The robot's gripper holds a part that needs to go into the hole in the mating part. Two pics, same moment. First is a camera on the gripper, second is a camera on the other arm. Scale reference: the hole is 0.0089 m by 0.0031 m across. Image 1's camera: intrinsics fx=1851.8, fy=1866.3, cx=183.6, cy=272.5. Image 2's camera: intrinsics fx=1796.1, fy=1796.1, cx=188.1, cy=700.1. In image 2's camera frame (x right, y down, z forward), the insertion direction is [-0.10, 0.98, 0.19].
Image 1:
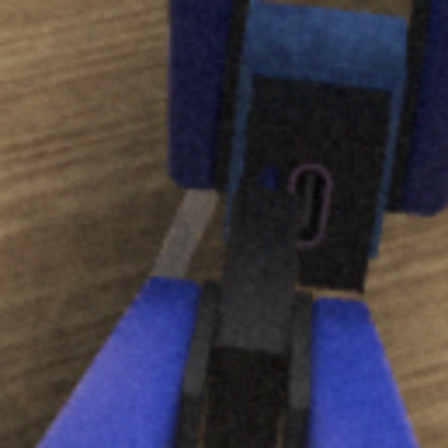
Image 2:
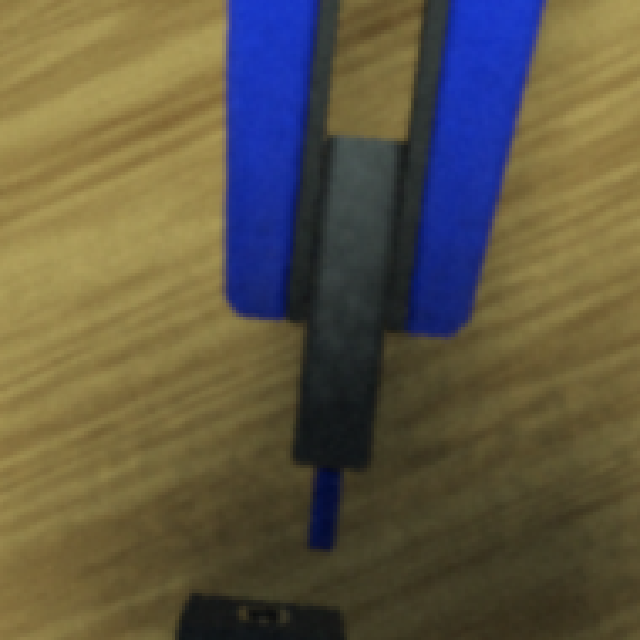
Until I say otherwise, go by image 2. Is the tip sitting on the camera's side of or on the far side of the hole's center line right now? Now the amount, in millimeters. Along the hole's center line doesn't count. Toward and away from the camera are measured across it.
Camera's side, 4 mm

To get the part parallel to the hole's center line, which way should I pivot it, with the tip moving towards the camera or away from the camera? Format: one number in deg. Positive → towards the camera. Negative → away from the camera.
0

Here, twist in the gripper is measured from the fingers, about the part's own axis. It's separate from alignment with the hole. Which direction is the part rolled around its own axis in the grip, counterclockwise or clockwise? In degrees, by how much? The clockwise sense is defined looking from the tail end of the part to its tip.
0°

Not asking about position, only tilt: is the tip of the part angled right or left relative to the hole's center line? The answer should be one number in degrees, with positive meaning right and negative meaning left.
0

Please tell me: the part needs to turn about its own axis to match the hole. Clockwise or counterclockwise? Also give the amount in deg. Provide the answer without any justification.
0°

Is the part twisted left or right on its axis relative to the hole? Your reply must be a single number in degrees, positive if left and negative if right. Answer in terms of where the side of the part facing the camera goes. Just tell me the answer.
0
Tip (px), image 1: (267, 200)
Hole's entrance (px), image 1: (307, 205)
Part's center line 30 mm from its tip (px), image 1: (247, 381)
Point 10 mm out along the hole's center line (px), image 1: (303, 258)
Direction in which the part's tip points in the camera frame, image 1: [0.10, -0.55, 0.83]
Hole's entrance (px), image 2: (263, 615)
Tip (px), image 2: (320, 546)
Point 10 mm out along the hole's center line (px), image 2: (275, 503)
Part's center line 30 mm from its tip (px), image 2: (359, 186)
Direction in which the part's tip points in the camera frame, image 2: [-0.09, 0.98, 0.20]
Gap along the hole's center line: 7 mm
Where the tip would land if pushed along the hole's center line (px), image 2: (310, 627)
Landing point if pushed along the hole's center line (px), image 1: (271, 164)

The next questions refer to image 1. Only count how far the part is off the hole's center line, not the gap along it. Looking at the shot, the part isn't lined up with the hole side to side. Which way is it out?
Left

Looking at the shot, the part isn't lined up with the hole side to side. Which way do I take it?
Right
